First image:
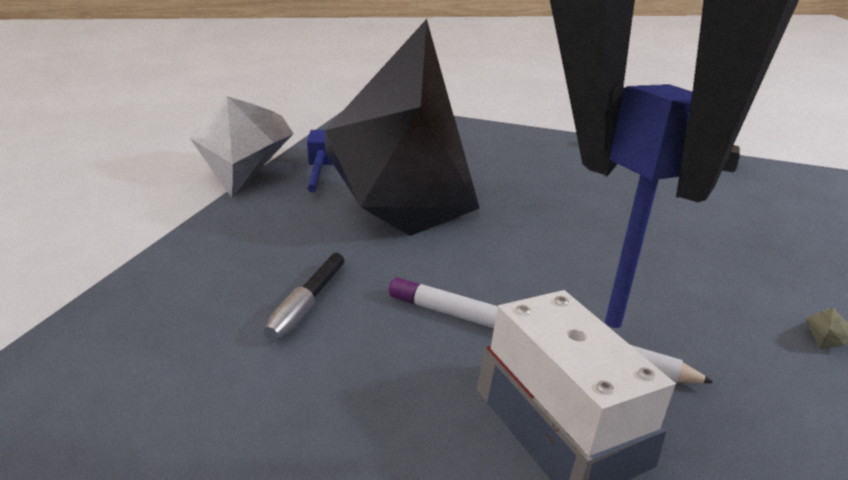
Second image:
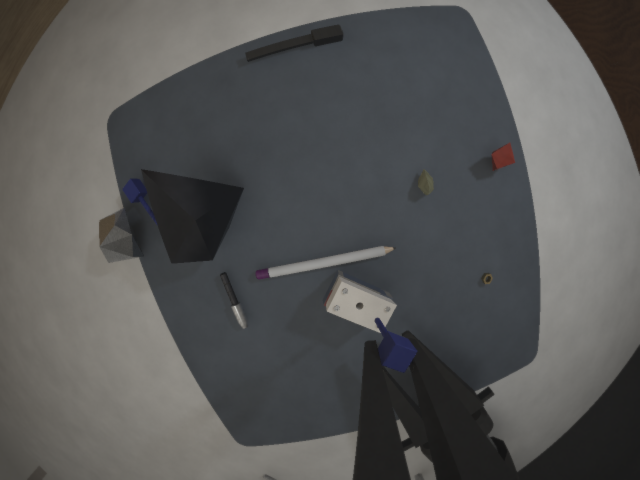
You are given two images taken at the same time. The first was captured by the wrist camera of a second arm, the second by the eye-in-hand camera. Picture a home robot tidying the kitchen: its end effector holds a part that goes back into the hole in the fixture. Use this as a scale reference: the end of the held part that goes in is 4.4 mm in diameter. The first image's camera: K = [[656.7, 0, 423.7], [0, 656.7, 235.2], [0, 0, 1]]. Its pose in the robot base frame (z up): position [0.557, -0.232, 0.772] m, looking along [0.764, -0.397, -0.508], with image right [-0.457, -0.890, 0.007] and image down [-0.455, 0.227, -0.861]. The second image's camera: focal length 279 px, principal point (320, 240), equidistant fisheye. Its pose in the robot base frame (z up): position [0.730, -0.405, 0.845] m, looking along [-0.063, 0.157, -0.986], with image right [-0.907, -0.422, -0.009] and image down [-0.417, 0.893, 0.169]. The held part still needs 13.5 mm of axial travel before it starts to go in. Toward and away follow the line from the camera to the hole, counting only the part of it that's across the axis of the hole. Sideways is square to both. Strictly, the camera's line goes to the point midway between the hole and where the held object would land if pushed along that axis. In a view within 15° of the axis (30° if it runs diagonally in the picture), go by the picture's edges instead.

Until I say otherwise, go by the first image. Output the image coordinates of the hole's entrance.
(577, 335)
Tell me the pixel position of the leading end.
(613, 323)
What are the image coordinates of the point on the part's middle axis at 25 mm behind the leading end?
(634, 238)
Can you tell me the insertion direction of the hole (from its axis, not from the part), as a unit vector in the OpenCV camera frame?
[-0.09, 0.88, 0.47]
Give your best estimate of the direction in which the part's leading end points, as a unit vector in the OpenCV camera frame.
[-0.08, 0.90, 0.43]
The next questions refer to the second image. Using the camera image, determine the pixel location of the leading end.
(377, 320)
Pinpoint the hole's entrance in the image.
(359, 306)
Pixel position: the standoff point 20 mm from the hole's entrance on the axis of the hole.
(364, 315)
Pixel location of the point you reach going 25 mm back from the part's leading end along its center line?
(384, 333)
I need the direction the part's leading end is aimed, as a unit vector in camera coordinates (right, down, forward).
[0.00, -0.06, 1.00]
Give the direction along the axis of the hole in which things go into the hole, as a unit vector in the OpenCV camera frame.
[-0.03, -0.09, 1.00]
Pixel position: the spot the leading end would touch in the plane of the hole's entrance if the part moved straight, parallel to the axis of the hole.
(373, 314)
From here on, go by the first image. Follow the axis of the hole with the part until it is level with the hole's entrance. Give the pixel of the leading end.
(602, 363)
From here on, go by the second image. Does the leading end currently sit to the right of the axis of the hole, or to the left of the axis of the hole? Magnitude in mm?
6 mm right
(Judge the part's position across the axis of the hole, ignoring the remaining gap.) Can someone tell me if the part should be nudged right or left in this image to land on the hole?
It should be nudged left.
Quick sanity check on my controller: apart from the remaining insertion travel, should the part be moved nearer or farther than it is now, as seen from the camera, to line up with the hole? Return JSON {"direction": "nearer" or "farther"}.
{"direction": "nearer"}
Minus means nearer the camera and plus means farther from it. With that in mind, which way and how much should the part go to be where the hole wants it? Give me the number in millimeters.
-12 mm
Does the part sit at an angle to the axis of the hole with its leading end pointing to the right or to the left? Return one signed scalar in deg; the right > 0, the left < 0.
1
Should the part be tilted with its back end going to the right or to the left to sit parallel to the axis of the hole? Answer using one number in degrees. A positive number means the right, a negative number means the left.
1
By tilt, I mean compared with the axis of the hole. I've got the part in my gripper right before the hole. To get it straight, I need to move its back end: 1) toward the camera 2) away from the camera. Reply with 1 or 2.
2
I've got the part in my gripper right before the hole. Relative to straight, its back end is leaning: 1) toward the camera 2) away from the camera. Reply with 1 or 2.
1
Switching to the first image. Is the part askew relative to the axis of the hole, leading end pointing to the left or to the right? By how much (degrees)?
1 deg right
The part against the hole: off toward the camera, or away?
toward the camera
